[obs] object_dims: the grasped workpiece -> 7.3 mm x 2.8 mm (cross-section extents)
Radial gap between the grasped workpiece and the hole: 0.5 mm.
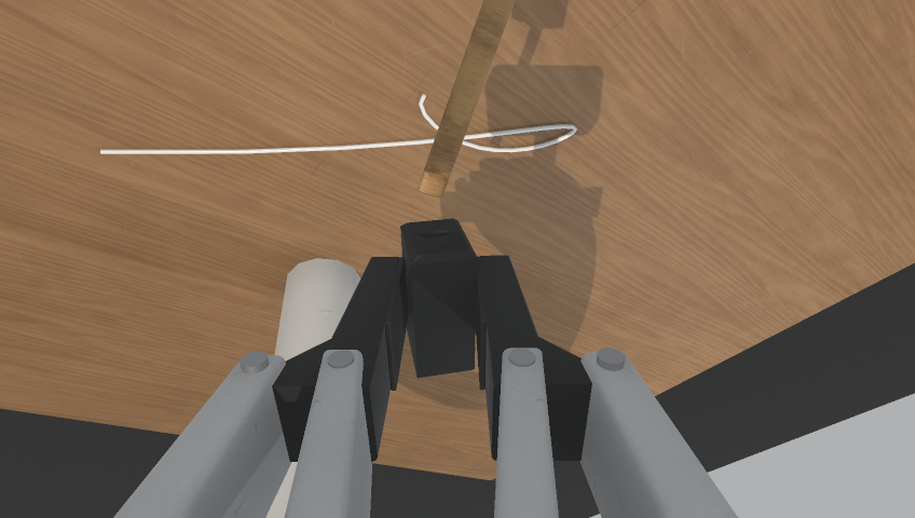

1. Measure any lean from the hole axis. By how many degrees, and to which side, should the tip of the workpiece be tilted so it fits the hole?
21° to the right

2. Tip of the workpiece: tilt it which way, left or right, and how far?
21° to the right

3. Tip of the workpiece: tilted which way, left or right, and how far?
21° to the left

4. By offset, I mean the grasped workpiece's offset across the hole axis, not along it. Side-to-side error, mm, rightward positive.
-1.2 mm

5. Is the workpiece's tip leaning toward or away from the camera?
It's leaning toward the camera.

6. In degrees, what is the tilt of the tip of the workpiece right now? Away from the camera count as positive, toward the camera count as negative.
-12°

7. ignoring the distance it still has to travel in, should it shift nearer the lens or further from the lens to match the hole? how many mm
nearer the lens, 1.9 mm
